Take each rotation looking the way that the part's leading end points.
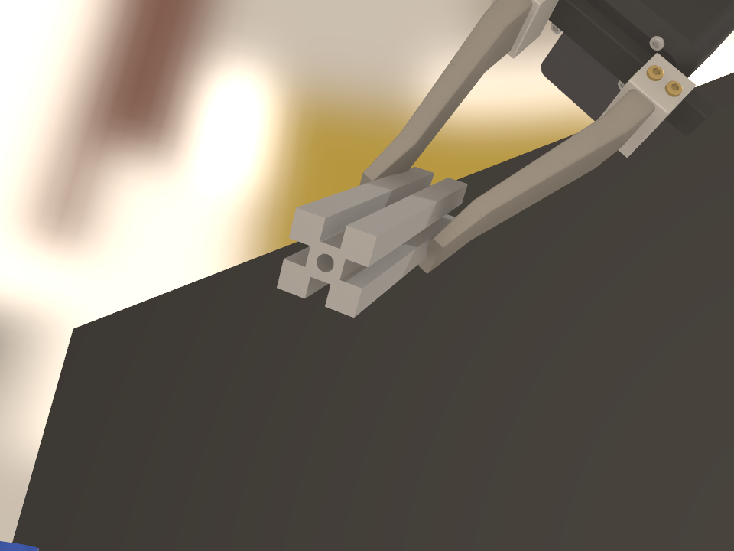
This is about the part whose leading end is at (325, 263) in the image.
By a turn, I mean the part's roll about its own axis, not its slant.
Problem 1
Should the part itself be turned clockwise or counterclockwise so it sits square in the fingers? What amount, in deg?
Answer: Counterclockwise, 23°
